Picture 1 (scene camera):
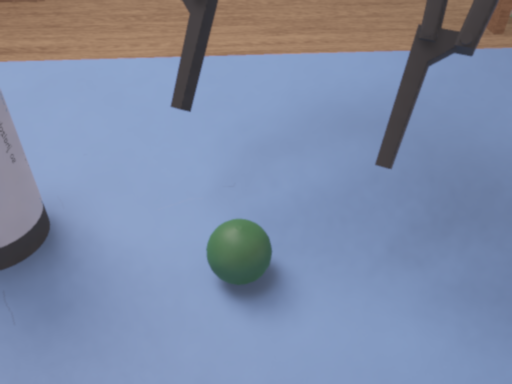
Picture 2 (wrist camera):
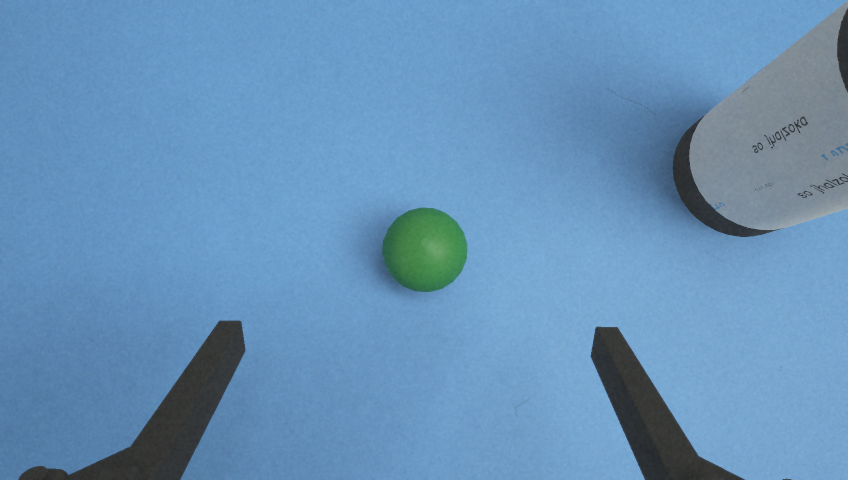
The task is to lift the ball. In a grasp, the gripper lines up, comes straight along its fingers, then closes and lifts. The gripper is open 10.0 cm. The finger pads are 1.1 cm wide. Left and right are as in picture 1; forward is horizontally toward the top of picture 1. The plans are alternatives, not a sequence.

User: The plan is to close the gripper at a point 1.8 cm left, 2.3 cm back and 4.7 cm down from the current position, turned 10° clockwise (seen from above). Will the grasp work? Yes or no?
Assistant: Yes

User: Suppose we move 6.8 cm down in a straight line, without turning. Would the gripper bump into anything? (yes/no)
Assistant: yes

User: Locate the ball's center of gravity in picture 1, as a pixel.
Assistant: [239, 251]

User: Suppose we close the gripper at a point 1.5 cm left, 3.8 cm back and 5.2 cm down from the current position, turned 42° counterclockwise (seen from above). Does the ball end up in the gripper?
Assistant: Yes

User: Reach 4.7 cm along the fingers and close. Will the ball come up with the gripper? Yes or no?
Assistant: No

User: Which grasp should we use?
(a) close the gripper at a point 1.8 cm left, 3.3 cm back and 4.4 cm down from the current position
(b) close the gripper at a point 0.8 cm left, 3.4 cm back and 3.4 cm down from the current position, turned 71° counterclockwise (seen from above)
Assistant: (a)

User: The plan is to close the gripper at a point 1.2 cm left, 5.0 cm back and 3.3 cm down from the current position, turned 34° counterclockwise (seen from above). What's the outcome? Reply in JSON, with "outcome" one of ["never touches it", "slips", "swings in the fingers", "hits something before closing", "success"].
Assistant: {"outcome": "never touches it"}

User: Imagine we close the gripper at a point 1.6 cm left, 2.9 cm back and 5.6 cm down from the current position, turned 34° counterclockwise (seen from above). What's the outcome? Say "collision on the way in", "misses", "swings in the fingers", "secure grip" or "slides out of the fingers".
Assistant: secure grip
